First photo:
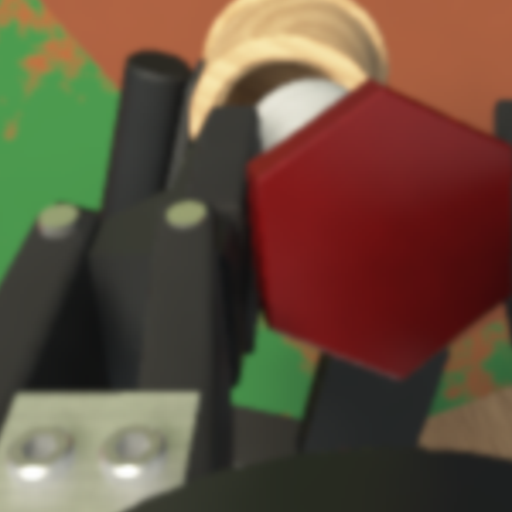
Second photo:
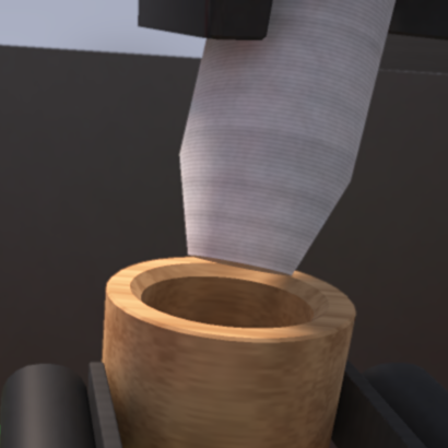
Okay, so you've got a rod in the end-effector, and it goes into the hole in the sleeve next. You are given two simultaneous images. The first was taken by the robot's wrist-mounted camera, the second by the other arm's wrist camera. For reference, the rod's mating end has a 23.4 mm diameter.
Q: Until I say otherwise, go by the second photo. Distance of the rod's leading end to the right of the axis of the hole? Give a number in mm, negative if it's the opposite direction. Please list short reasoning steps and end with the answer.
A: Tip at (238, 265), hole at (226, 291)
Gap along the axis ≈ 3.6 mm
Pushed straight in, it lands at (235, 288)
Its miss has a component of 9.3 px to the right
Scale that way ≈ 7.18 px/mm
Offset = 9.3 / 7.18 = 1.3 mm
=> +1.3
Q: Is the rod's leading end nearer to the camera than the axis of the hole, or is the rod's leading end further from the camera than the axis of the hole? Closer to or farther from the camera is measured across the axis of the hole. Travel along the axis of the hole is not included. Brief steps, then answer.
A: The second photo: tip at (238, 265), hole at (226, 291)
The first photo: tip at (295, 132), hole at (285, 127)
Let g be the gap along the axis, d the offset away from the second photo's camera, and s the offset to the right in the second photo
s ≈ 1.3 mm
In the second photo it looks 3.9 mm out along the axis: 0.95 g + 0.32 d = 3.9
In the first photo it looks 0.6 mm out along the axis: 0.44 g - 0.84 d + 0.33 s = 0.6
Solving: g = 3.5 mm, d = 1.7 mm
=> Further
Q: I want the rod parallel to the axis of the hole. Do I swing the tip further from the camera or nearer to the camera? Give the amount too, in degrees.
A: Further, 19 degrees
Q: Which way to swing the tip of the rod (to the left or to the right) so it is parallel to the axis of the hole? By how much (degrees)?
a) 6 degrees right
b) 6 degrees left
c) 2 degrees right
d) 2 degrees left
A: a
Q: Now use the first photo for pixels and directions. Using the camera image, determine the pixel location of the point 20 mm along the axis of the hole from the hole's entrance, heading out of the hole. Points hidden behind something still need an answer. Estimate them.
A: (276, 181)
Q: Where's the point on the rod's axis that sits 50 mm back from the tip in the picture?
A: (369, 212)
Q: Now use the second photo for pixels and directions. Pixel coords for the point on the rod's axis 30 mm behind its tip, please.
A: (288, 55)
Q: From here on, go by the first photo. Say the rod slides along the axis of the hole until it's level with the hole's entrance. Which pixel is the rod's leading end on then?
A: (296, 123)
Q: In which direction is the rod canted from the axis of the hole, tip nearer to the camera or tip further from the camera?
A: Further
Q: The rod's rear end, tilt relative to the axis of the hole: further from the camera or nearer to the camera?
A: Nearer
